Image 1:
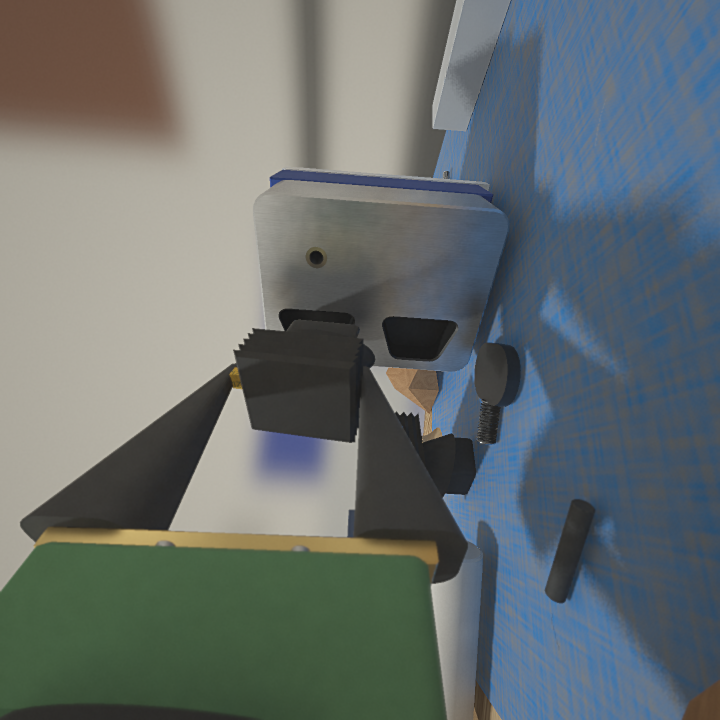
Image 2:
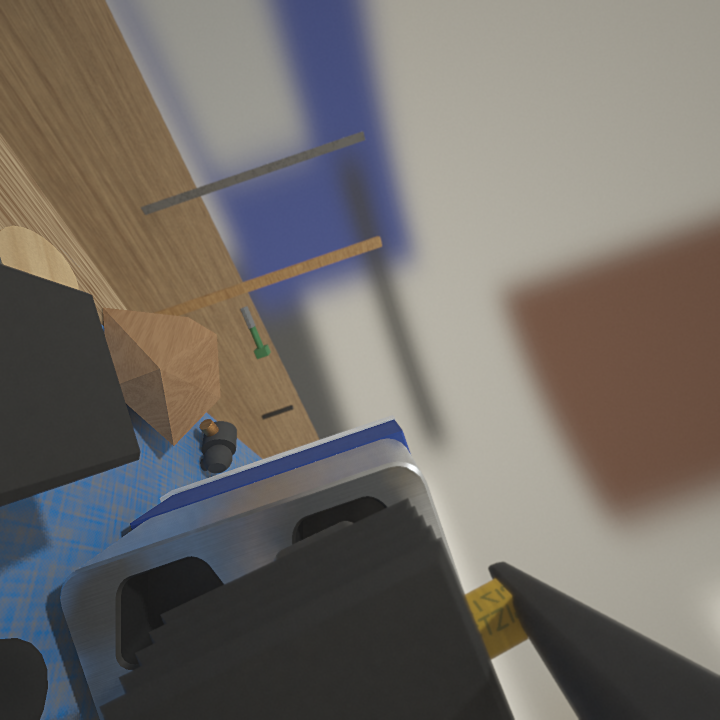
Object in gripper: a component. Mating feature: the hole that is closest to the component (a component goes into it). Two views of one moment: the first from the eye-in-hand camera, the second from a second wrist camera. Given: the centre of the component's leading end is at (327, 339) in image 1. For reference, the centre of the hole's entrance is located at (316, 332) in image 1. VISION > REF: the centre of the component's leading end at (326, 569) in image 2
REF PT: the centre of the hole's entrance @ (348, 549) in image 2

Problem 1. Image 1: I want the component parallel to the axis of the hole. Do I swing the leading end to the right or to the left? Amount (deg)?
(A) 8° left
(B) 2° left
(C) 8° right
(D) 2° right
A
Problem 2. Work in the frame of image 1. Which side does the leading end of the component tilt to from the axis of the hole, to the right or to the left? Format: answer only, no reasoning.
Right
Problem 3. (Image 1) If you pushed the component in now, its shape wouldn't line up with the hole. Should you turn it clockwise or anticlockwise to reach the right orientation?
Turn it clockwise.
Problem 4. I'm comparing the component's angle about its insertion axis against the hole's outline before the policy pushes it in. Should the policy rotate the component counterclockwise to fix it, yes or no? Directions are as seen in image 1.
No.
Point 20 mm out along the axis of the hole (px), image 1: (311, 352)
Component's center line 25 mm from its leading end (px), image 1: (314, 364)
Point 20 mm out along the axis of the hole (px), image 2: (346, 590)
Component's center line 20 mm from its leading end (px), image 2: (330, 614)
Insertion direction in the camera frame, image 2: [0.00, 0.00, 1.00]
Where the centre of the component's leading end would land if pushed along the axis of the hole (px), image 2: (328, 557)
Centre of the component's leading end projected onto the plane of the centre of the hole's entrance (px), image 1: (328, 333)
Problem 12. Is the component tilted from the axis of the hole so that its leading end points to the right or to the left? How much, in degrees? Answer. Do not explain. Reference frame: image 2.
Left, 7°
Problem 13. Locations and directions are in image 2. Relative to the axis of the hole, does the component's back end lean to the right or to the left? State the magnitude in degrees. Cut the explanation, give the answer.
Right, 7°
